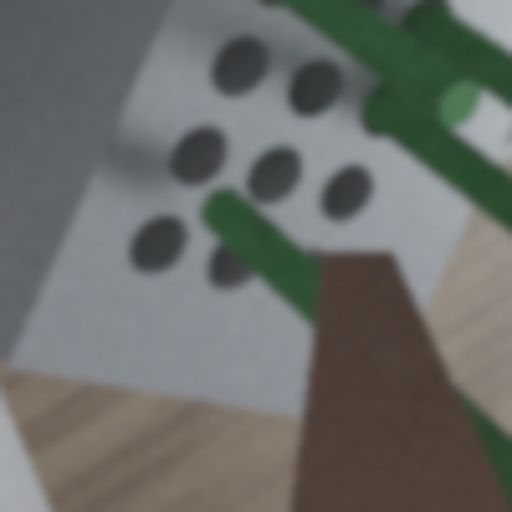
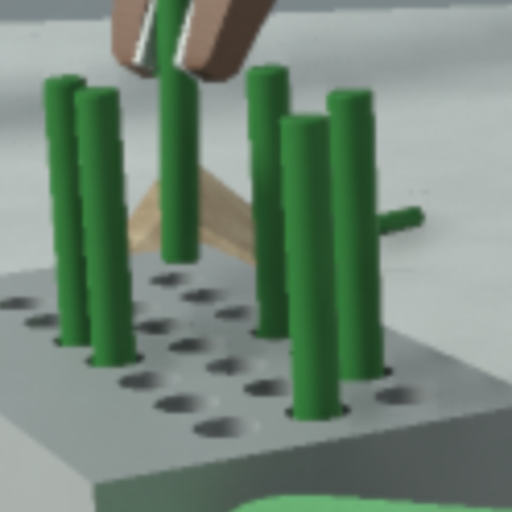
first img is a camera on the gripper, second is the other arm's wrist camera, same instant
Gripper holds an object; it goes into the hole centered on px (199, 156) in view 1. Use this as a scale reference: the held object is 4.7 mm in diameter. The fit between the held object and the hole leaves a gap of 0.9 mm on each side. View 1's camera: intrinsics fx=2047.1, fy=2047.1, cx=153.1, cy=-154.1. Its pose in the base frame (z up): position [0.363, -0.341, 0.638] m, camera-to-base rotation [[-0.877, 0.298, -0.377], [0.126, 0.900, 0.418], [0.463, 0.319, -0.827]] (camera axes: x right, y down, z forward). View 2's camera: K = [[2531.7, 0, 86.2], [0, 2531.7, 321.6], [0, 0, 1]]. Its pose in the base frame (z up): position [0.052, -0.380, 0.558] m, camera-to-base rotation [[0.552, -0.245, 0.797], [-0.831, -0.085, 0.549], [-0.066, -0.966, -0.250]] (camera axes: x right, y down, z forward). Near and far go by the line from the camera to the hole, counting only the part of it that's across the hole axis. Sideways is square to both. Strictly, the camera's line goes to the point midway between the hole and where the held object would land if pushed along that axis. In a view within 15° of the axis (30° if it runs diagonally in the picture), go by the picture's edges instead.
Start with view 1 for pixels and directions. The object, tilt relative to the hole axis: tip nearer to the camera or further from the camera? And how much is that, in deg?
further, 2.6°

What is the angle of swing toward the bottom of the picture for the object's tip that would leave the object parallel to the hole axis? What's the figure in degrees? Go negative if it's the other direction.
-0.5

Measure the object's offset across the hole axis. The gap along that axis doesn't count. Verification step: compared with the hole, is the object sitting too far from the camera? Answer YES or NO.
YES
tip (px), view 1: [220, 207]
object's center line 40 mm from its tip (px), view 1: [458, 427]
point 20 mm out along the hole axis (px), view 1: [308, 256]
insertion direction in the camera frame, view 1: [-0.46, -0.32, 0.83]
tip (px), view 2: [180, 260]
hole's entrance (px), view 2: [208, 295]
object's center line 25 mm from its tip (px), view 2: [178, 46]
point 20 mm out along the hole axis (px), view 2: [198, 124]
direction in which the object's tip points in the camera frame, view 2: [0.02, 0.97, 0.26]
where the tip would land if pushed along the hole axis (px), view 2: [182, 292]
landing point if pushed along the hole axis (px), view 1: [201, 188]
